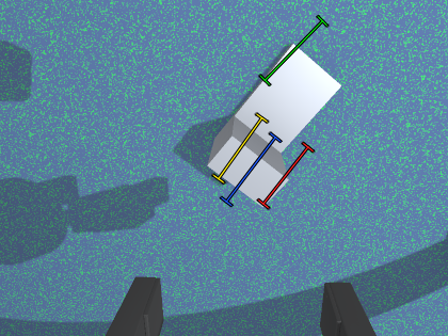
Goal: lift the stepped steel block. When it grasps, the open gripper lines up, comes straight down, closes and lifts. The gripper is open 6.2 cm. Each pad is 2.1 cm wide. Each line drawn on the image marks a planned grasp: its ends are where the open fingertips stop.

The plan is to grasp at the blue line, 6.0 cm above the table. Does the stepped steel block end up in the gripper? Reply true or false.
true
